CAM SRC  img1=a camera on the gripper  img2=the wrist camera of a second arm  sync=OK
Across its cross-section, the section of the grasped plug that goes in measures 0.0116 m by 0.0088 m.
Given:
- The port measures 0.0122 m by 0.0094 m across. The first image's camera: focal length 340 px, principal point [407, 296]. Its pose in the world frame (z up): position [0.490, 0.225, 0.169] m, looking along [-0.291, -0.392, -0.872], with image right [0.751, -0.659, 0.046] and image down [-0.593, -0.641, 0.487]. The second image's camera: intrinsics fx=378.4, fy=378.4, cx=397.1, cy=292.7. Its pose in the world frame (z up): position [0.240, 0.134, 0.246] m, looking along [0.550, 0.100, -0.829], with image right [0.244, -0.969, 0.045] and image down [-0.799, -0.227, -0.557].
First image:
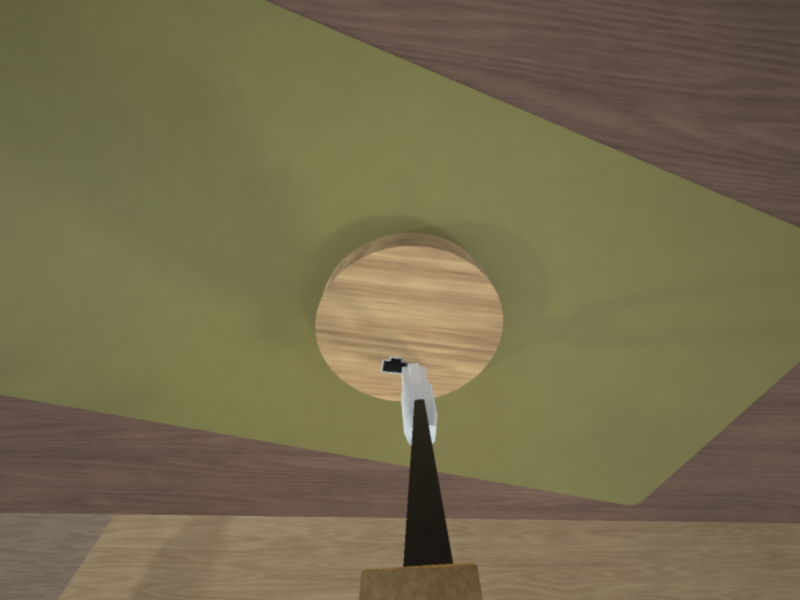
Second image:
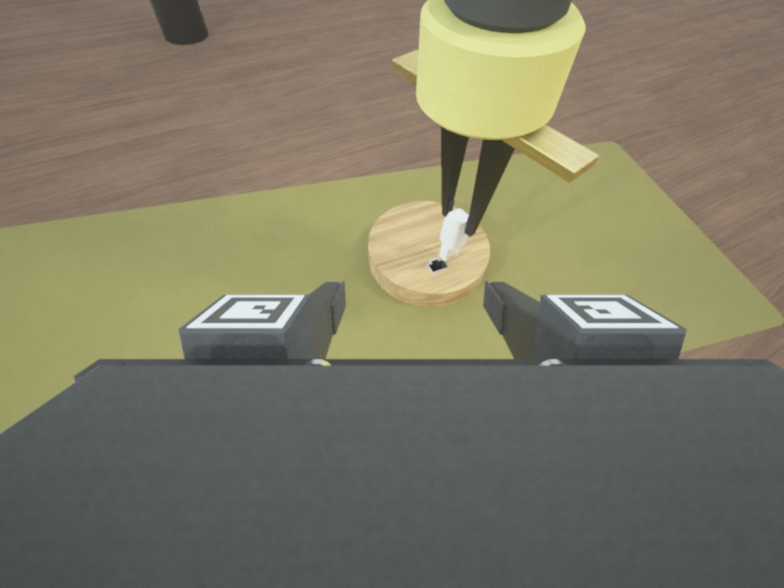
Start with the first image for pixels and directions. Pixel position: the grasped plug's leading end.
[413, 371]
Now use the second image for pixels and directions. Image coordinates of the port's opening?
[437, 266]
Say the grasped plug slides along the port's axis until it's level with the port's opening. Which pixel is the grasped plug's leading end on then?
[447, 259]
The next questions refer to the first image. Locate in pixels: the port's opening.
[394, 367]
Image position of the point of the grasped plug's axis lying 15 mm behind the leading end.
[416, 393]
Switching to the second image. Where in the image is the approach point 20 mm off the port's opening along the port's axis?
[441, 247]
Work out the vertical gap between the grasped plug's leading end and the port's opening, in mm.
4.8 mm
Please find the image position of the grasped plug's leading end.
[448, 255]
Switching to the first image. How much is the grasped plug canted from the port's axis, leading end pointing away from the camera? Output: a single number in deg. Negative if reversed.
0
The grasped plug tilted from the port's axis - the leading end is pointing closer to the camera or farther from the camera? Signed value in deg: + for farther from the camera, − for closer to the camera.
0
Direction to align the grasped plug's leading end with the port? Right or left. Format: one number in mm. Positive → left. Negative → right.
9.2
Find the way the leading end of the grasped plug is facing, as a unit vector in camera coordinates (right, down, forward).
[-0.08, -0.49, 0.87]
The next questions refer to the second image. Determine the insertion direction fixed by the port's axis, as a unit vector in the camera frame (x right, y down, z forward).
[-0.05, 0.56, 0.83]
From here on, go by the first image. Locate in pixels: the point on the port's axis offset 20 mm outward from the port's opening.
[395, 395]
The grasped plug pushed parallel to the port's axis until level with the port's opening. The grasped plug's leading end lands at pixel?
[412, 365]
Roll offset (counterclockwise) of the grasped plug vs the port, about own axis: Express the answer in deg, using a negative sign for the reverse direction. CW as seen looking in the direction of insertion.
7
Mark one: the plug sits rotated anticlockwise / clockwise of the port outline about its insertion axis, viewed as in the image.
anticlockwise
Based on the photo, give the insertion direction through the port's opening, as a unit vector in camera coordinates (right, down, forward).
[-0.05, -0.49, 0.87]
